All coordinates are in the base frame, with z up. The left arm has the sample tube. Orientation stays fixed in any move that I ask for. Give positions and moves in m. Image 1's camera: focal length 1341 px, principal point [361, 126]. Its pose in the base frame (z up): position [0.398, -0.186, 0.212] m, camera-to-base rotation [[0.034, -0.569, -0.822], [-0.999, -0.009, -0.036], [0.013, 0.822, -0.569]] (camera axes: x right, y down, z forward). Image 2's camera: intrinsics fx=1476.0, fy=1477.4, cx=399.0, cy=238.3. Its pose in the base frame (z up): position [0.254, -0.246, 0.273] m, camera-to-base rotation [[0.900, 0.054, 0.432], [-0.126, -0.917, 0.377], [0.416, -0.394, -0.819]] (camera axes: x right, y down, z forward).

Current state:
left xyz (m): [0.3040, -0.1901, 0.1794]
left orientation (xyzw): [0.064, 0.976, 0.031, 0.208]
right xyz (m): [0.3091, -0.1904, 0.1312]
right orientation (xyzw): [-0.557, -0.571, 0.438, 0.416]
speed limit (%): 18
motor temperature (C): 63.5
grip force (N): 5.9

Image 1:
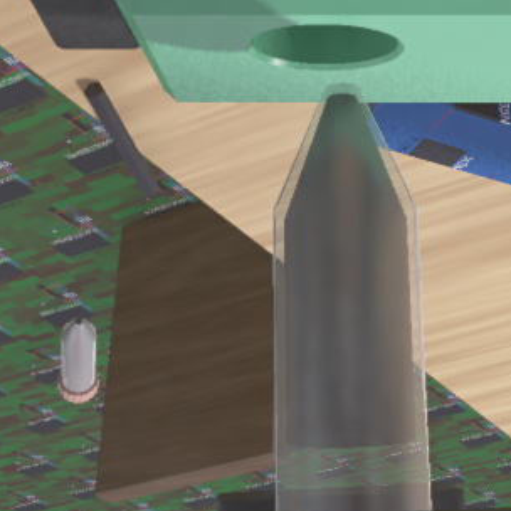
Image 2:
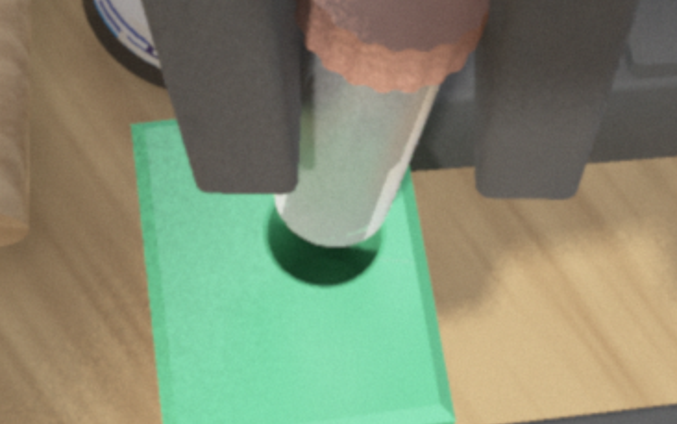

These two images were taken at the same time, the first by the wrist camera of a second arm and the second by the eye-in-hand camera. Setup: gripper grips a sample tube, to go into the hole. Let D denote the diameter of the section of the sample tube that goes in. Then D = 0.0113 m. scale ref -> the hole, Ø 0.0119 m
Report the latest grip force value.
5.9 N
